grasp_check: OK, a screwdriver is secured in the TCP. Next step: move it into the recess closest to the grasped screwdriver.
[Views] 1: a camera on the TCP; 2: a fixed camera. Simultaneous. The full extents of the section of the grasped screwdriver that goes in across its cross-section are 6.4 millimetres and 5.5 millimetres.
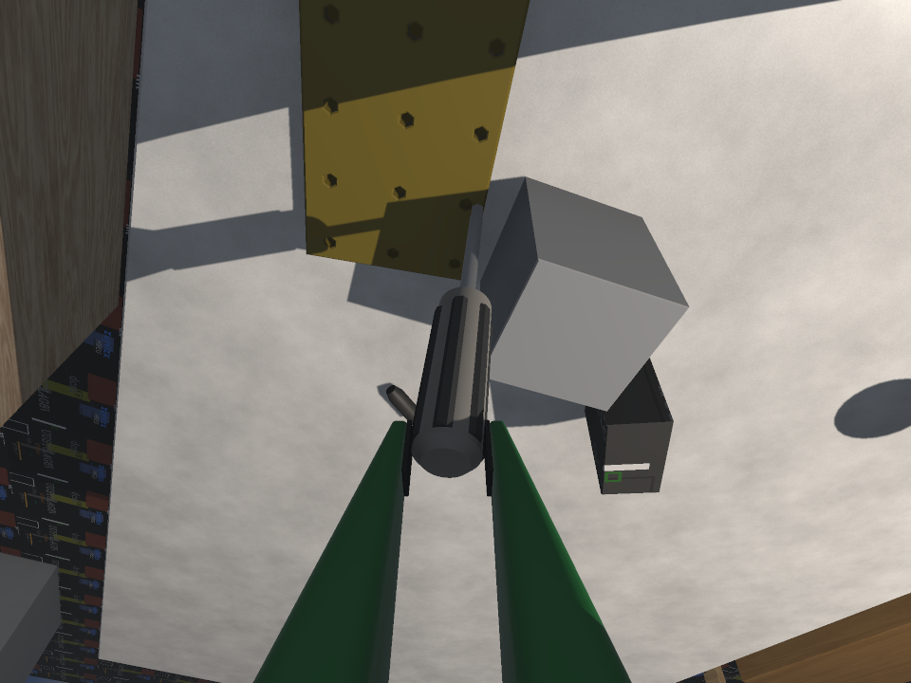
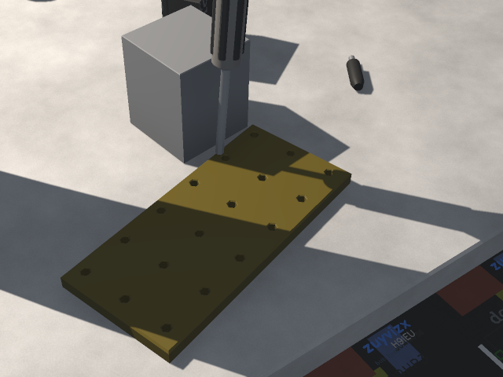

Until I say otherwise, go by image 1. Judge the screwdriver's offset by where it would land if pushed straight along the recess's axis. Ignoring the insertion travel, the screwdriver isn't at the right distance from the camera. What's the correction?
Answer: Bring it closer to the camera.
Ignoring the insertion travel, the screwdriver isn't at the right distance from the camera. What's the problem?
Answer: It's too far from the camera.
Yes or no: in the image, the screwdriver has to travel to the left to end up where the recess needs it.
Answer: Yes
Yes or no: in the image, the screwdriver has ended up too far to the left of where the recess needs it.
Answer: No
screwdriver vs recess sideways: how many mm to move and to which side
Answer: 5.7 mm, left
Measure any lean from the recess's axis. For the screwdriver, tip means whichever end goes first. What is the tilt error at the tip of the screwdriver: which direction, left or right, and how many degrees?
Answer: Right, 2°
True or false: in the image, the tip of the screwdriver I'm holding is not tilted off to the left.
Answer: True
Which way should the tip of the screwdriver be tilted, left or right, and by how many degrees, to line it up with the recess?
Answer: Left, 2 degrees
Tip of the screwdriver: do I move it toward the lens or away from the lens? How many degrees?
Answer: Away from the lens, 2°
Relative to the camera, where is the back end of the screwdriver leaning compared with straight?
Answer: Away from the camera
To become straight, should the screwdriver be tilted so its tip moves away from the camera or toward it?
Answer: It should be tilted so its tip moves away from the camera.
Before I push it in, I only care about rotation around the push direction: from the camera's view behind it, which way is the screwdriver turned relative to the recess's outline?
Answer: Counterclockwise
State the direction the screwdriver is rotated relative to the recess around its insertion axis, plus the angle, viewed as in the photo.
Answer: counterclockwise, 10°
